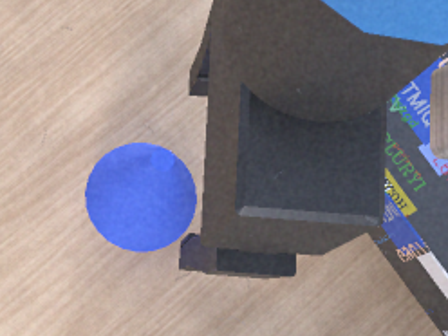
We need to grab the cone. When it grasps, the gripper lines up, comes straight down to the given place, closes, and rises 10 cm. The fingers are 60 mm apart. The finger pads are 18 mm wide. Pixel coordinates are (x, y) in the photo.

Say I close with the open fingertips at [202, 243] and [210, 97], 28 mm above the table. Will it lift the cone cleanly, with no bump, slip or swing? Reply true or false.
false
